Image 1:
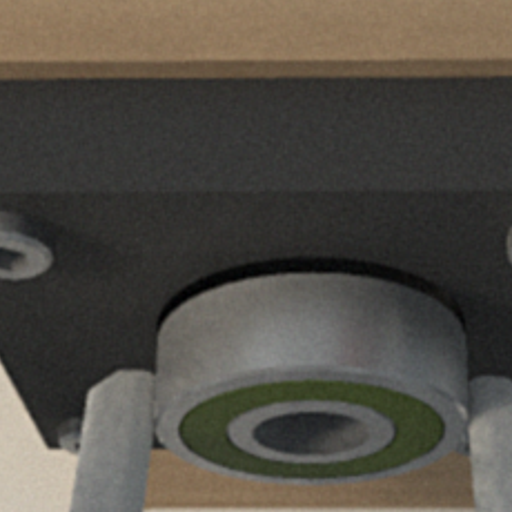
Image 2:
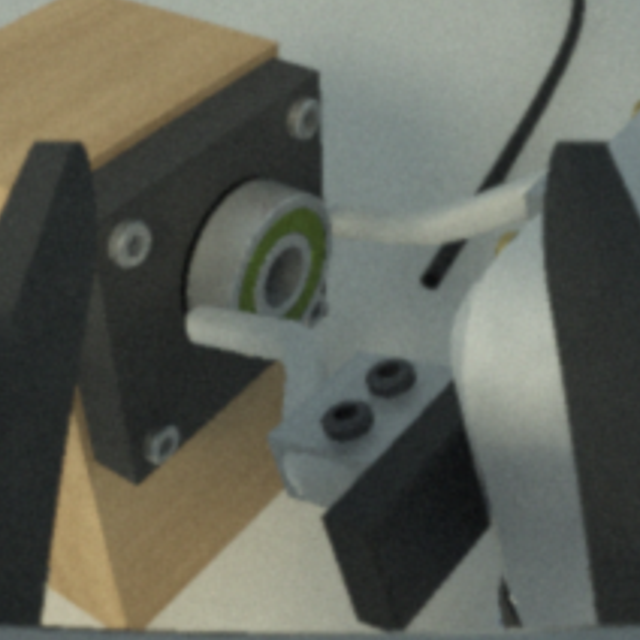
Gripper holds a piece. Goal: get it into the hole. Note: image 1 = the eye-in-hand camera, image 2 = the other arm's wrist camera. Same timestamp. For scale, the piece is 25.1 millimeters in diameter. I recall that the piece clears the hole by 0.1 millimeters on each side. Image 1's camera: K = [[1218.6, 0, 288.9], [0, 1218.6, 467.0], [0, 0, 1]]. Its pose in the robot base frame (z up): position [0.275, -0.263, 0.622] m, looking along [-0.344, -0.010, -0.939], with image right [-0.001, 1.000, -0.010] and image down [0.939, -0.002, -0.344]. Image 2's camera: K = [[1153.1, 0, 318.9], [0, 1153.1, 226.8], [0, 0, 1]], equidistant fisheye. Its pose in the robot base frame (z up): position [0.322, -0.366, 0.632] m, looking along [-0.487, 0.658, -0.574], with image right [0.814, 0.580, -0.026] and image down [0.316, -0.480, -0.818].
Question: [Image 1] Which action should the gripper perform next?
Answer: It's lined up and straight, so push it straight in.
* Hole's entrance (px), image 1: x=310, y=334
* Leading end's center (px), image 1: x=311, y=348
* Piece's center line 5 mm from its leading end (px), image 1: x=311, y=404
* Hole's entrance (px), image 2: x=236, y=257
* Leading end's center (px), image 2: x=243, y=259
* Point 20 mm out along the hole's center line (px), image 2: x=347, y=304
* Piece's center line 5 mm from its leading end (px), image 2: x=269, y=271
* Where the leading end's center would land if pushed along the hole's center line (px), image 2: x=236, y=257
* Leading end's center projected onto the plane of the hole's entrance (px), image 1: x=311, y=334
